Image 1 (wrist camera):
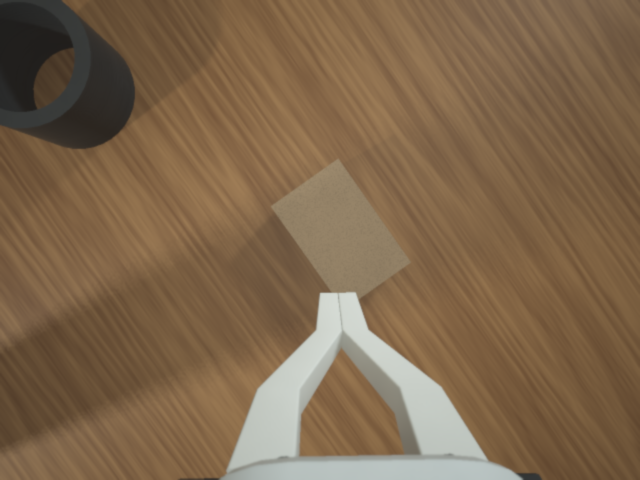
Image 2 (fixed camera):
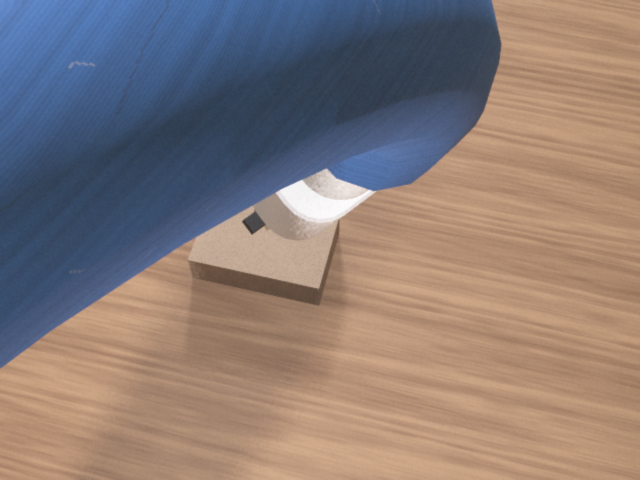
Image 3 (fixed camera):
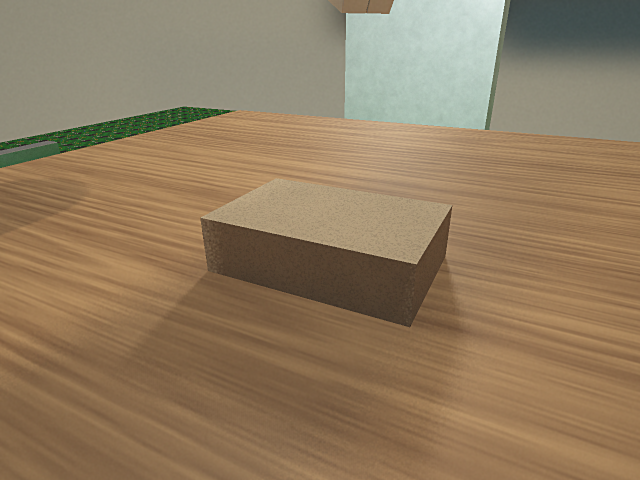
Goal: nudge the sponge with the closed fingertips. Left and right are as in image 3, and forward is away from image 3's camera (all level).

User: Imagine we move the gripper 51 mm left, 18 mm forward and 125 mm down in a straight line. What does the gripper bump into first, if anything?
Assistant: The sponge
